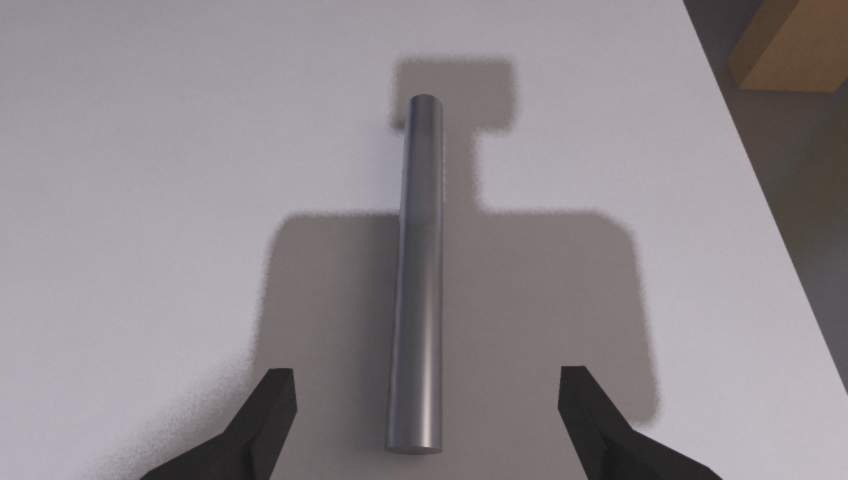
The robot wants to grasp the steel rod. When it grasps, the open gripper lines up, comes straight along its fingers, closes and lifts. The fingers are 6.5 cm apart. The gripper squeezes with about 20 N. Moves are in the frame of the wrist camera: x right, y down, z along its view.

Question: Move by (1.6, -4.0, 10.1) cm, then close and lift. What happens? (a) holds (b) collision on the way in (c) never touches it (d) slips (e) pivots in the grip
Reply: a
